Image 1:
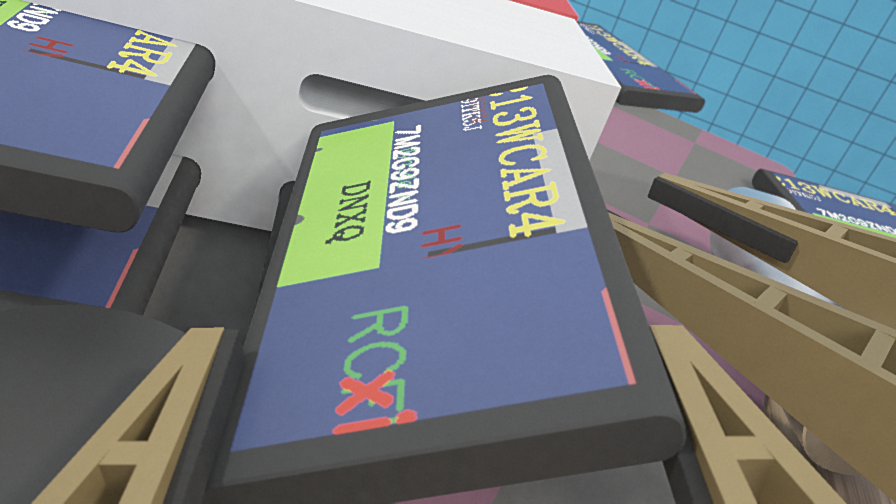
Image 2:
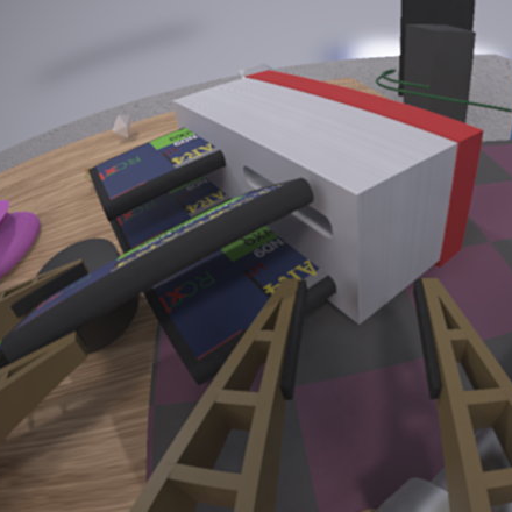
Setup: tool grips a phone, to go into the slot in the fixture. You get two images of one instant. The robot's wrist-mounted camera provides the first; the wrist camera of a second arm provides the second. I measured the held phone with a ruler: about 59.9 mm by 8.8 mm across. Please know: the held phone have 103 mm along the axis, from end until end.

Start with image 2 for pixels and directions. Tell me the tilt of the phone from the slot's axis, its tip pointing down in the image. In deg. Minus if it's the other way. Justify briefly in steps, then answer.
Tip at x=276, y=195
50 mm back along its center line: x=155, y=256
If it were straight, that would be at x=156, y=257
The difference has a component of 1.8 px up in the image
At about 2.98 px/mm, that's 1.8 / 2.98 = 0.6 mm
Its tail end leans asin(0.6 / 50) = 1° that way, so its tip points down in the image
Answer: 1
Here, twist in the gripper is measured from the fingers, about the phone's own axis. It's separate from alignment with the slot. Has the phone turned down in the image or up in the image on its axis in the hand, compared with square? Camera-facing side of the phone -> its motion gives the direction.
up
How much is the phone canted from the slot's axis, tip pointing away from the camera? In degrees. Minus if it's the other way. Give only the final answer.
-3
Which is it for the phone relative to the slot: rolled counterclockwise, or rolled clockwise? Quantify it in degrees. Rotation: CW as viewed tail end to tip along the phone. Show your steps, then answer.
Across its tip, its midline runs from x=272, y=186 to x=280, y=205
Matched to the slot, that would run from x=274, y=186 to x=277, y=204
So it's rolled about 29° counterclockwise
Answer: counterclockwise, 29°
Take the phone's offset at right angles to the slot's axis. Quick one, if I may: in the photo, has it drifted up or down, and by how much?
Up, 1.5 mm
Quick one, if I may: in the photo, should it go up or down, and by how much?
Down, 1.5 mm
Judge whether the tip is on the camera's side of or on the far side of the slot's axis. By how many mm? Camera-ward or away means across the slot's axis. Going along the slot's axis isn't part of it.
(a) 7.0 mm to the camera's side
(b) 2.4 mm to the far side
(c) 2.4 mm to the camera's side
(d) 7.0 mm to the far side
c
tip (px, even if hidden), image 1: x=434, y=116
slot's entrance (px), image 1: x=426, y=120
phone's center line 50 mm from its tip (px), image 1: x=434, y=233
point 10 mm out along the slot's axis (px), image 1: x=428, y=138
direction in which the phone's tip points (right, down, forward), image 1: [-0.01, -0.57, 0.82]
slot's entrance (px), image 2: x=281, y=197
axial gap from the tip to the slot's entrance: 2.7 mm
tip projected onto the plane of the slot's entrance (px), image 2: x=282, y=192
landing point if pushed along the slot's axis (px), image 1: x=434, y=111
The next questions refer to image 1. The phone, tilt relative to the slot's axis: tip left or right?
right
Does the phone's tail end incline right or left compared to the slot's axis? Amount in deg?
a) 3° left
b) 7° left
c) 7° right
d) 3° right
a
